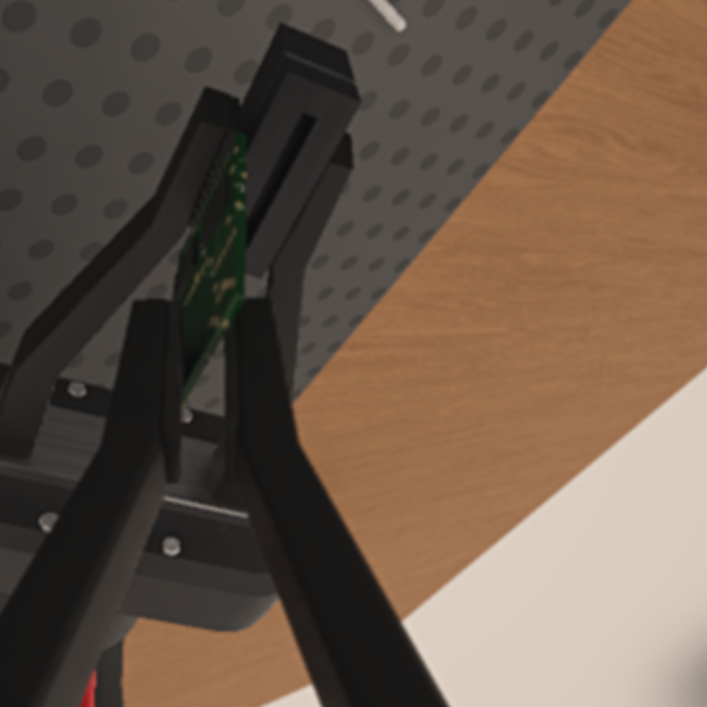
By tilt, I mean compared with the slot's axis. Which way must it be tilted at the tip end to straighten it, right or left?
left
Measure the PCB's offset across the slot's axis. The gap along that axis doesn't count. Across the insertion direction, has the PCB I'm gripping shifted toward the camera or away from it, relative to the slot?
It has shifted away from the camera.
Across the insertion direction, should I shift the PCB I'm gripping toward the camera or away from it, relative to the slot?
I should shift it toward the camera.
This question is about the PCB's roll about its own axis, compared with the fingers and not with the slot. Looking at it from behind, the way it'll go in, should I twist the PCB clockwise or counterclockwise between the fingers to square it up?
counterclockwise
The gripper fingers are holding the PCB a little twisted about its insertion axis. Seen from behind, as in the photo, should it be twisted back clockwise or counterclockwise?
Counterclockwise
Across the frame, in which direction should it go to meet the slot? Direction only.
right
